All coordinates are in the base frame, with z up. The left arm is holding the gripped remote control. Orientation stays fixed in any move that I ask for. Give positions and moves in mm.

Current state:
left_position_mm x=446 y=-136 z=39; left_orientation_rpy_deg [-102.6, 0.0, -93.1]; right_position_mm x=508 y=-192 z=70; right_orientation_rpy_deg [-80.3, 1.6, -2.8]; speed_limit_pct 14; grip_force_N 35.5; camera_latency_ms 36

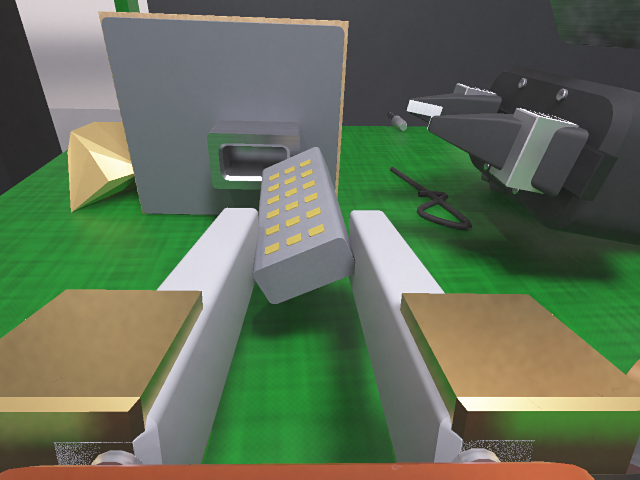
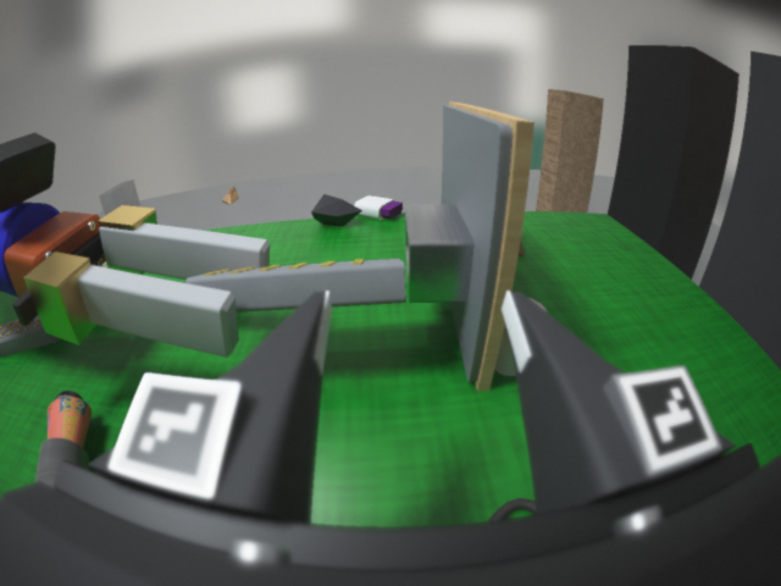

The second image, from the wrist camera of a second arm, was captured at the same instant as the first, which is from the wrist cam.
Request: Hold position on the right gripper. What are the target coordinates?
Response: x=508 y=-192 z=70
